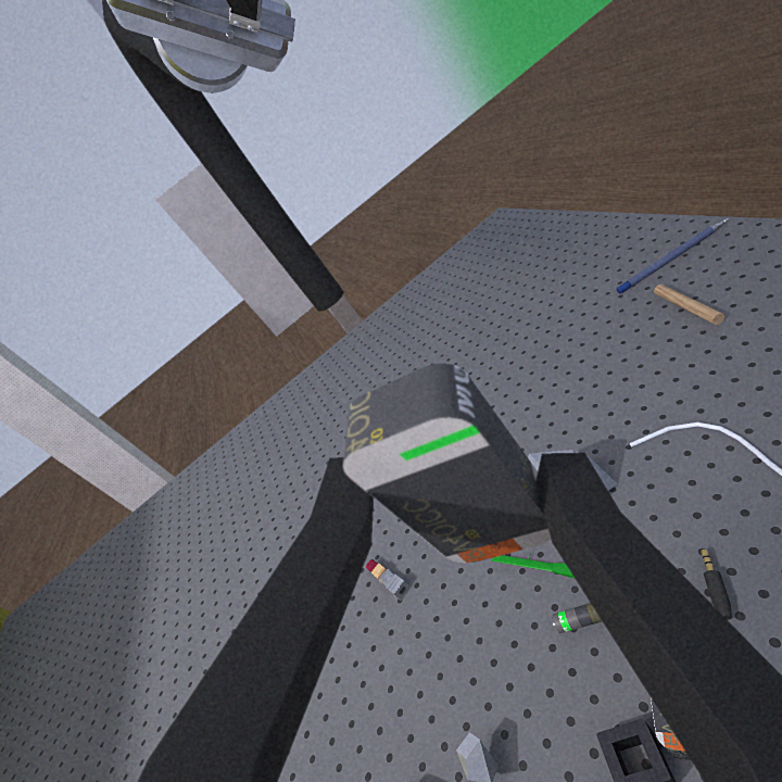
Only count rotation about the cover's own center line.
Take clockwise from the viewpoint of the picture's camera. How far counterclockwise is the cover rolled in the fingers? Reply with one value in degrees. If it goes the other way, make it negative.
+30
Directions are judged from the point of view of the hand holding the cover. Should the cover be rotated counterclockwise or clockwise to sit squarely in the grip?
Clockwise
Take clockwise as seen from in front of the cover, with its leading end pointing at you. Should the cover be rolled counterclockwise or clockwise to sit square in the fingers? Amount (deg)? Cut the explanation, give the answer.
Counterclockwise, 30°
